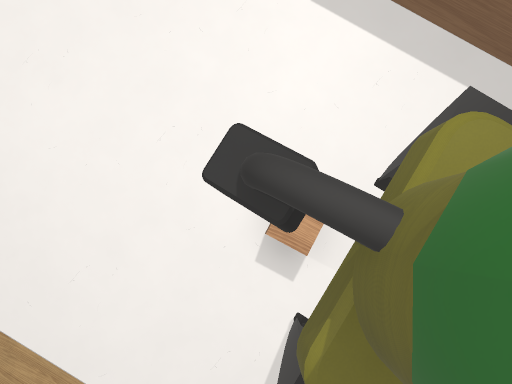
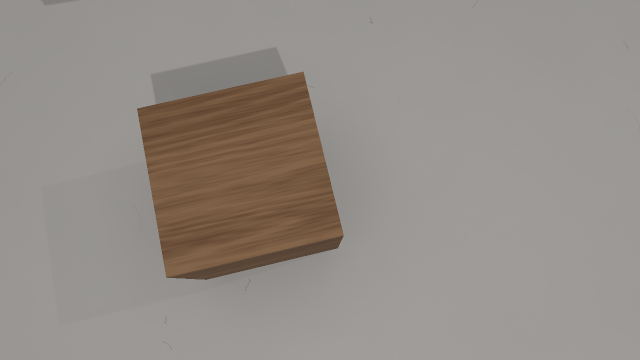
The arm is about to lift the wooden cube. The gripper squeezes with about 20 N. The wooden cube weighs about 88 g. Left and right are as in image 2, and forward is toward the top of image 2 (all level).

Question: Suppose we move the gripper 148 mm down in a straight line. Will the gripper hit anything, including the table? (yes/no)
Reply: no
